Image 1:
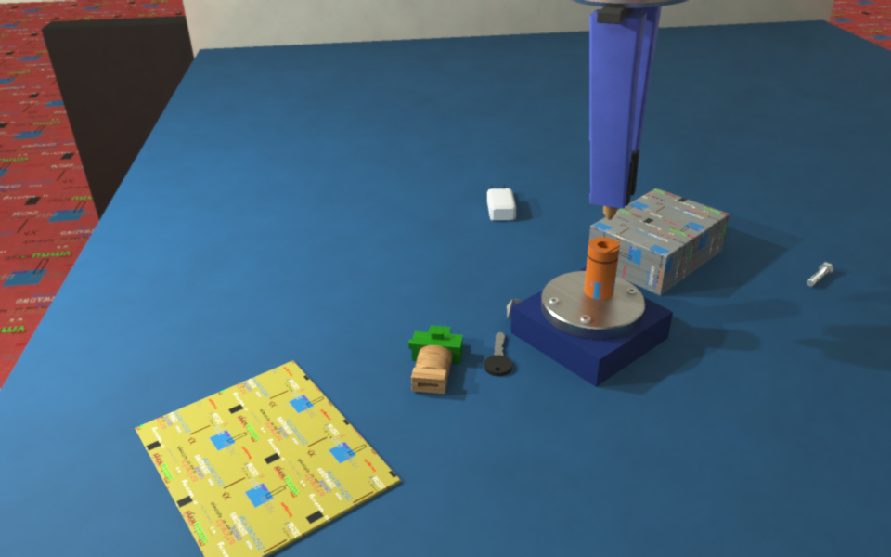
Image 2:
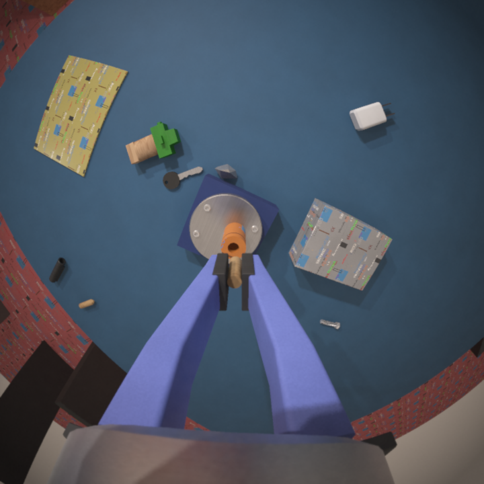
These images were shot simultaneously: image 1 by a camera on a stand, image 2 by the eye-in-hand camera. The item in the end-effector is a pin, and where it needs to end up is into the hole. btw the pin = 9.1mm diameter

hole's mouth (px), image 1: (604, 244)
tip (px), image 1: (609, 218)
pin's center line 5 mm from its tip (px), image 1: (609, 212)
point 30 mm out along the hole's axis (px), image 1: (608, 206)
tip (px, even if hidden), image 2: (235, 259)
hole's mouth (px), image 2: (233, 248)
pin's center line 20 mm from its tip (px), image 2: (235, 270)
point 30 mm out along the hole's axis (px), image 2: (231, 264)
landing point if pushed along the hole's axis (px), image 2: (236, 249)
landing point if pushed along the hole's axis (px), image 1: (606, 243)
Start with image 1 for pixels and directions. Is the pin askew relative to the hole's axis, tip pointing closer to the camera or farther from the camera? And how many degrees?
0°
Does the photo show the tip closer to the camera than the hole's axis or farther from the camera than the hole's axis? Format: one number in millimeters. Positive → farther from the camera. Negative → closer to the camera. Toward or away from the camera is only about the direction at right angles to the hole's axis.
2
